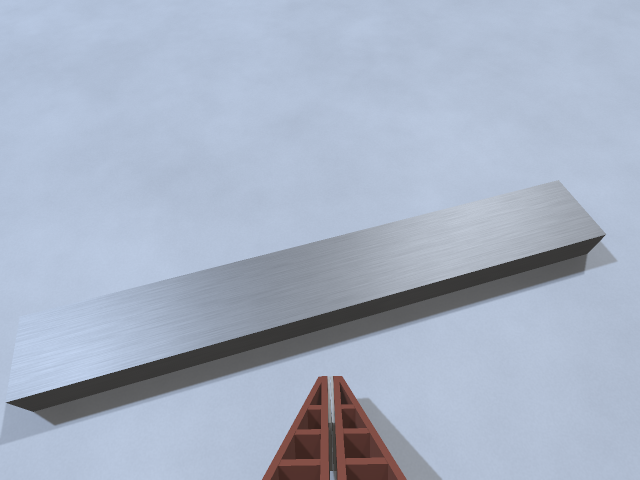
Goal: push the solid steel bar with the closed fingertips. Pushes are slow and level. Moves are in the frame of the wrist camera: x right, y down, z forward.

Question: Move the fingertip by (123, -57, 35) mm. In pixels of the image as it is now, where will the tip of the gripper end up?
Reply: (610, 235)

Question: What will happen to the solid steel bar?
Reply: It slides along with almost no turn.
